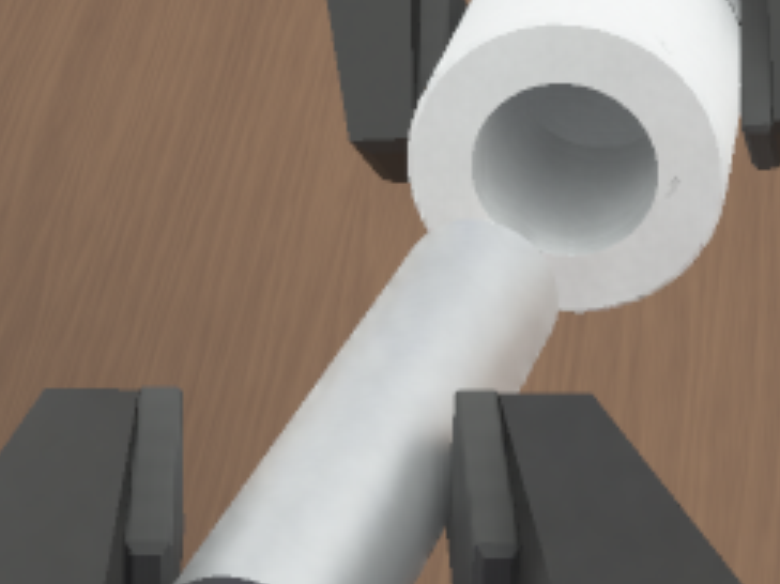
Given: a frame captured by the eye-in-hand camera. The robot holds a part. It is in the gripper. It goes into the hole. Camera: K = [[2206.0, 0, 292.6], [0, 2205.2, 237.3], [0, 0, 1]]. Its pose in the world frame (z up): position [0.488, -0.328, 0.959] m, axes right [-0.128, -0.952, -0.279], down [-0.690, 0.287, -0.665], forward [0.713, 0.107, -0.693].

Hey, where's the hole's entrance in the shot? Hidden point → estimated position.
(563, 171)
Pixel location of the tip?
(480, 293)
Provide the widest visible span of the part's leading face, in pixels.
161 px
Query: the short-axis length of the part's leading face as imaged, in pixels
138 px
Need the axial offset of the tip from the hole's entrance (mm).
11.4 mm
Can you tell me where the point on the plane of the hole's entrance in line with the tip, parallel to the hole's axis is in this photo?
(507, 220)
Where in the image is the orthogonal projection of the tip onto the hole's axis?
(540, 241)
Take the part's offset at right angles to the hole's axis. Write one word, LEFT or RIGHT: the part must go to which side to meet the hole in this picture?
RIGHT
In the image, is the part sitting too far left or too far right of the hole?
Left
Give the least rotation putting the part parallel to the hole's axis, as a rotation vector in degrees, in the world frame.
[2, -2, 5]
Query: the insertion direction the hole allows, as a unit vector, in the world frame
[0.88, -0.25, -0.40]
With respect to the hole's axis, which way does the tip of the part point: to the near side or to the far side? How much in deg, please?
Near side, 2°
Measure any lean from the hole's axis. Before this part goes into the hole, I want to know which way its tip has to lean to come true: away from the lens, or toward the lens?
Away from the lens
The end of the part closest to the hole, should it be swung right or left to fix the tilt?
It should be swung left.
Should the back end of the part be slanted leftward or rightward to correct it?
It should be slanted rightward.
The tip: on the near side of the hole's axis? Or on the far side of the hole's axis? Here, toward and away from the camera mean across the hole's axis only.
Far side
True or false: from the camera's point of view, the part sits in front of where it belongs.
False
